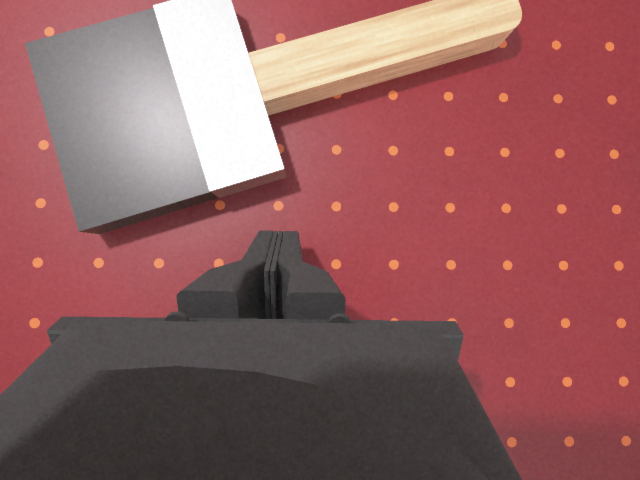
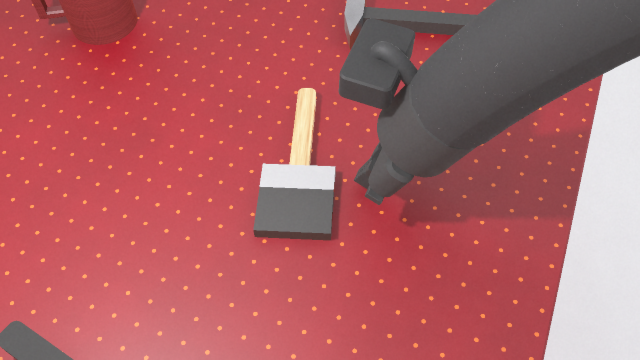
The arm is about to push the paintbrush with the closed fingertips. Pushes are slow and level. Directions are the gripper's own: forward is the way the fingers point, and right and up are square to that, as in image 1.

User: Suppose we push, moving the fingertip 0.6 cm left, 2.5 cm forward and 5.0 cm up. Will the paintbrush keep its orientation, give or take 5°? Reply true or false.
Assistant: false

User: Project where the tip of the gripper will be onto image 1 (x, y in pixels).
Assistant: (265, 102)

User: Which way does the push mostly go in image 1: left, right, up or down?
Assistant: up

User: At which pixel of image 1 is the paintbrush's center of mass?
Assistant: (235, 91)

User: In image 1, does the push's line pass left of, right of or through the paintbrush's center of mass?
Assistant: Right of it
